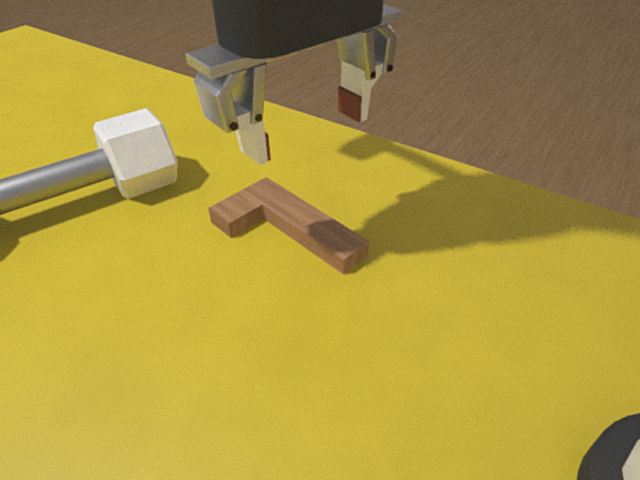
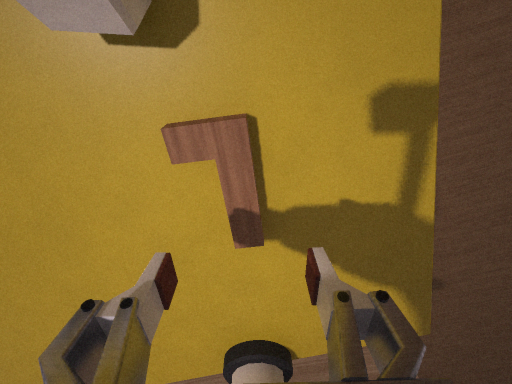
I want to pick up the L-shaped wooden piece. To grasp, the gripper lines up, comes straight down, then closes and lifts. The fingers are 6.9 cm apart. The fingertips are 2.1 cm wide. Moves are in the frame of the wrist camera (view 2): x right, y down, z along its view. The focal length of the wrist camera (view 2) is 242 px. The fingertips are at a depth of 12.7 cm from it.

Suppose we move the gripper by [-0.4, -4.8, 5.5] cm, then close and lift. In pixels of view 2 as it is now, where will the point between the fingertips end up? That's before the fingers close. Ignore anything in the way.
[239, 179]

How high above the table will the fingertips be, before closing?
0.9 cm

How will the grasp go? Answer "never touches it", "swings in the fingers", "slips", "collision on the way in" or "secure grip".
secure grip

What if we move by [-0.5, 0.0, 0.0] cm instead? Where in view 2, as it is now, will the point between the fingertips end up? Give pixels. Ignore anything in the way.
[230, 264]

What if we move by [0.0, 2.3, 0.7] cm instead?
[241, 301]

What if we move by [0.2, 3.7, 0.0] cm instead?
[243, 336]

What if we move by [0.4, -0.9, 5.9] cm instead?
[250, 230]
